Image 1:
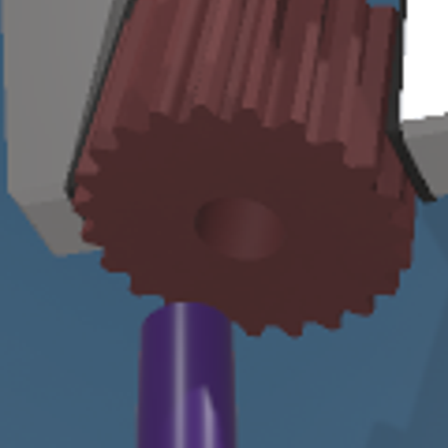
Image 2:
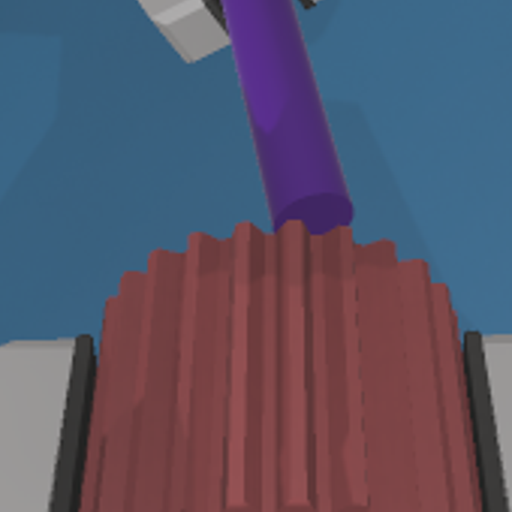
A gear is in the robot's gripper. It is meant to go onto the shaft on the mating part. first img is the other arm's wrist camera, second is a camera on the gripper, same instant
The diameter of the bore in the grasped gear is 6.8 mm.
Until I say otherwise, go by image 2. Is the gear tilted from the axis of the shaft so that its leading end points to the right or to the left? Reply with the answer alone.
right
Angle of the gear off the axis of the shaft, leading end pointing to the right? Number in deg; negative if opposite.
12
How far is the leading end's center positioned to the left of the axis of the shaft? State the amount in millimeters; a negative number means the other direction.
4.3
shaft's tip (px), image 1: x=186, y=334
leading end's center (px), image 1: x=239, y=228
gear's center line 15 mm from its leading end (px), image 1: x=268, y=84
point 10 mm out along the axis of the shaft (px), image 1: x=186, y=227
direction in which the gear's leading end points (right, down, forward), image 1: [-0.19, 0.58, -0.79]
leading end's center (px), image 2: x=280, y=327
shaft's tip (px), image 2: x=313, y=220
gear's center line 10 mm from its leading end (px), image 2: x=280, y=480
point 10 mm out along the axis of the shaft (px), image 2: x=345, y=344
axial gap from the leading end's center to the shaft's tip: 7.9 mm
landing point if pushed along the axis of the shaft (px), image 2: x=259, y=229
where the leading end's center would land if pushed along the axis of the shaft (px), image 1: x=242, y=314
